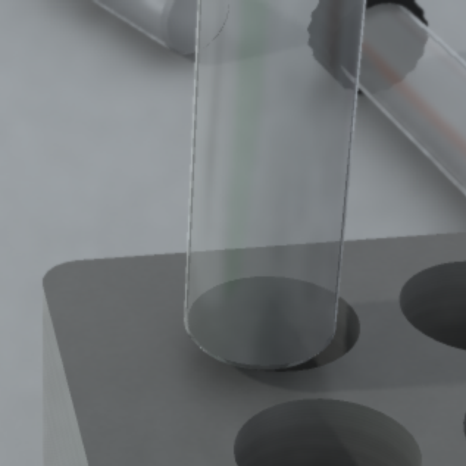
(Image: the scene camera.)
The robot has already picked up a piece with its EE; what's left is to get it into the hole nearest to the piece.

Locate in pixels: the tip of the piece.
(259, 330)
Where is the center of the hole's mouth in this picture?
(273, 322)
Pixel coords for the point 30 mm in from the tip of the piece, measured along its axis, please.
(277, 63)
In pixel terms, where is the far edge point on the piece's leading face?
(261, 294)
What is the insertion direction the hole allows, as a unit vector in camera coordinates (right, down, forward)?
[-0.01, 0.82, 0.56]
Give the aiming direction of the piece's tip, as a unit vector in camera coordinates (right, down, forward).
[-0.01, 0.82, 0.56]
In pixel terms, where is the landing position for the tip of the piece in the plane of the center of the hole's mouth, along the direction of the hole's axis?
(257, 352)
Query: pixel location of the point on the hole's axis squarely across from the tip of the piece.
(275, 301)
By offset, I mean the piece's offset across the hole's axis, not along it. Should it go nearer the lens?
No
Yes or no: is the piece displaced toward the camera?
Yes
